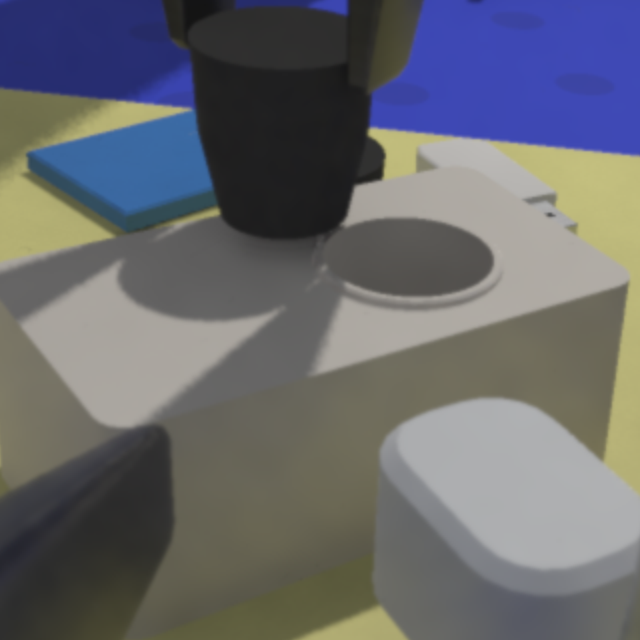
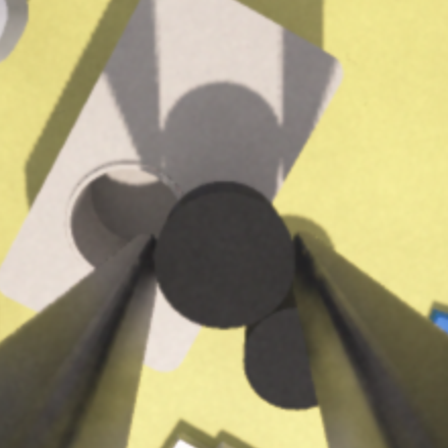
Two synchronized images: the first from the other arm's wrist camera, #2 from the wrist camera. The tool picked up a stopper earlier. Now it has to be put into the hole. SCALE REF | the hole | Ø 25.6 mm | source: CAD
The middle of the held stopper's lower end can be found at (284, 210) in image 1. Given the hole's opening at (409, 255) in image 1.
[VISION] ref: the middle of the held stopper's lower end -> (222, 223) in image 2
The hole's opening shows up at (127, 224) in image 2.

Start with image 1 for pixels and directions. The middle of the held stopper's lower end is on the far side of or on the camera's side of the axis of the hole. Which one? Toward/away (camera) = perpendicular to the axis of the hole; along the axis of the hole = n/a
far side
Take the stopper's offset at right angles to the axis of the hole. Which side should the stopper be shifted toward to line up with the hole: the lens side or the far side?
the lens side
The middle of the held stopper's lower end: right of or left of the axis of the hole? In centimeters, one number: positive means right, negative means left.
-1.89
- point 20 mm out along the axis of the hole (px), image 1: (416, 132)
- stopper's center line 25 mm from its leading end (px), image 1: (283, 57)
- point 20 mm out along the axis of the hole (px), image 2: (115, 251)
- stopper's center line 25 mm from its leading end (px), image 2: (224, 256)
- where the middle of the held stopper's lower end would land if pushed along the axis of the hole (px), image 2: (222, 221)
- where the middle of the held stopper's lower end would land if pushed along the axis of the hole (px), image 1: (284, 219)
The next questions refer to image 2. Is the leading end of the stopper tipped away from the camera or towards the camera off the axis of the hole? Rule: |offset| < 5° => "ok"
ok
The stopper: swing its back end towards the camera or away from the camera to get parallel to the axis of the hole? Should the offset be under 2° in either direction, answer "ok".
ok
